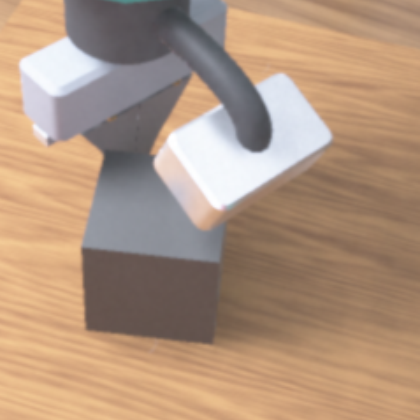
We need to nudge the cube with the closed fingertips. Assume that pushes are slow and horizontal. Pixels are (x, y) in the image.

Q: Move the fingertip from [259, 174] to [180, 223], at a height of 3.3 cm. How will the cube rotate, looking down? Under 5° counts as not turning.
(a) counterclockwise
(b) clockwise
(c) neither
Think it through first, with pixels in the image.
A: In the image, it goes mostly left.
The center of mass is at [158, 246]. Projected to the push's height, it's at [158, 236].
The push's line passes through the center of mass.
Pushing left, through the center of mass, slides it with almost no turn.
Answer: c
